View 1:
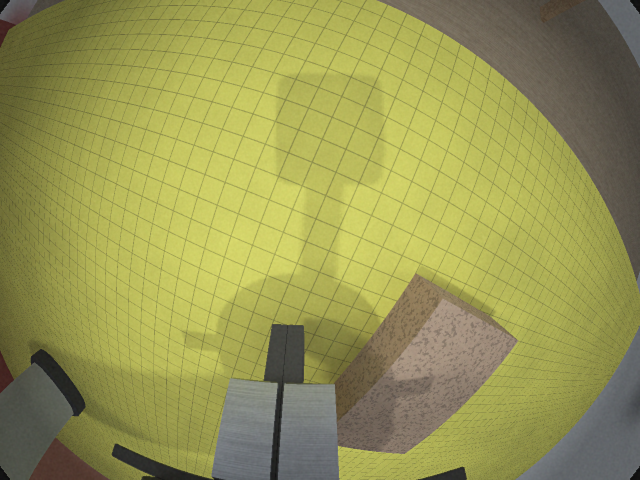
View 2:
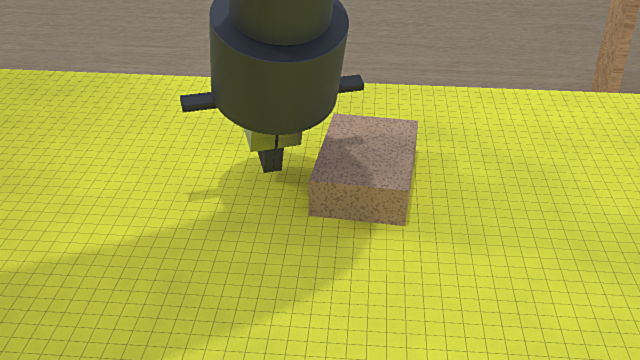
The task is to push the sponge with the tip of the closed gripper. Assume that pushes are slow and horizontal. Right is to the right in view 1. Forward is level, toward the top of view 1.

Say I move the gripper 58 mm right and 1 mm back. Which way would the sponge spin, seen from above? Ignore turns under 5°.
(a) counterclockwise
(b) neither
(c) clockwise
c
